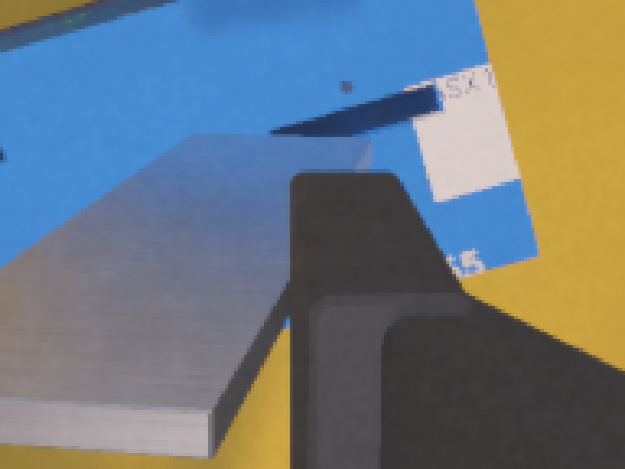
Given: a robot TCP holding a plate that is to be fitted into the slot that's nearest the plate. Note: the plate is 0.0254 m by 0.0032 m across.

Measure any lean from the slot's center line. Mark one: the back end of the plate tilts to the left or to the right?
left

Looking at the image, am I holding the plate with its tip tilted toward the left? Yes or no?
No

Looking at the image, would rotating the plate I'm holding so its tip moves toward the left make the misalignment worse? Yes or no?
No

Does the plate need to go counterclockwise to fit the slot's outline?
Yes

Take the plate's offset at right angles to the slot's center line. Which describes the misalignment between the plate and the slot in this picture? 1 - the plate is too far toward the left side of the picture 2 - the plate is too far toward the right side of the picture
1
